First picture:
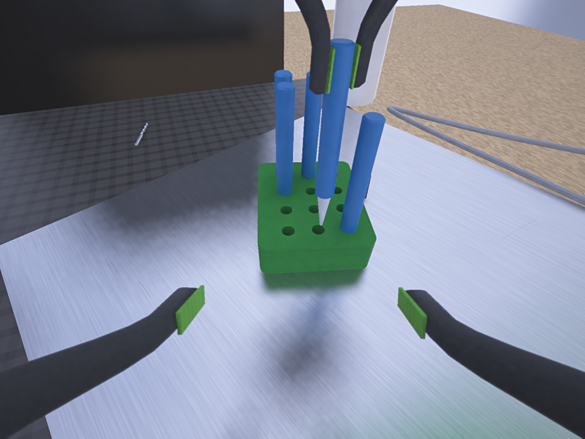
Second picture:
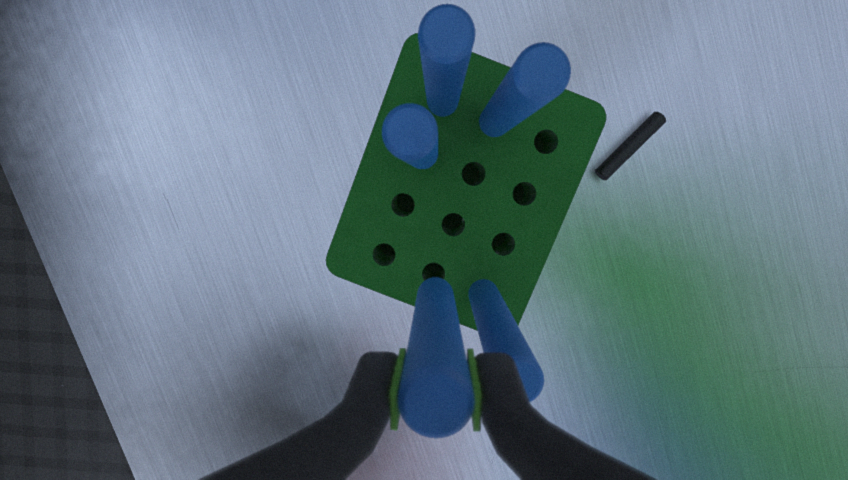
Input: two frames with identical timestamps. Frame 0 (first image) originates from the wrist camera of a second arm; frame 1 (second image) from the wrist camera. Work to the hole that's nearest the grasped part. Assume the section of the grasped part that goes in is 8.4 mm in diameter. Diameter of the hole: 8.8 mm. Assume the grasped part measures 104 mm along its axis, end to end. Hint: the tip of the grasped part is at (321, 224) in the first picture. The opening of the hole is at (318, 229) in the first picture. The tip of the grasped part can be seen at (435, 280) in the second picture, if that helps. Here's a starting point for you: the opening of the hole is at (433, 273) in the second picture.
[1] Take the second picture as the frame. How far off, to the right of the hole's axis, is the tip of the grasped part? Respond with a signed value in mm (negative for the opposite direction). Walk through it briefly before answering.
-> Tip at (435, 280), hole at (433, 273)
Gap along the axis ≈ 6.0 mm
Pushed straight in, it lands at (435, 277)
Its miss has a component of 1.7 px to the right
Scale that way ≈ 2.63 px/mm
Offset = 1.7 / 2.63 = 0.6 mm
So: 0.6
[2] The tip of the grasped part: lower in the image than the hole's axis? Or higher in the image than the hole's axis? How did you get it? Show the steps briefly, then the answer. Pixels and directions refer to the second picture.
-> Tip at (435, 280), hole at (433, 273)
Gap along the axis ≈ 6.0 mm
Pushed straight in, it lands at (435, 277)
Its miss has a component of 3.5 px toward the bottom of the picture
Scale that way ≈ 2.58 px/mm
Offset = 3.5 / 2.58 = 1.4 mm
So: lower
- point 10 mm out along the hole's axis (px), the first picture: (319, 219)
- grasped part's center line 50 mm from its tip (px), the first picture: (328, 157)
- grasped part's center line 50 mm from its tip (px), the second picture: (435, 314)
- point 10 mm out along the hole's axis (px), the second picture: (433, 279)
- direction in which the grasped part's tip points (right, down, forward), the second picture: [0.02, -0.09, 1.00]
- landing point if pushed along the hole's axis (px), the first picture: (320, 230)
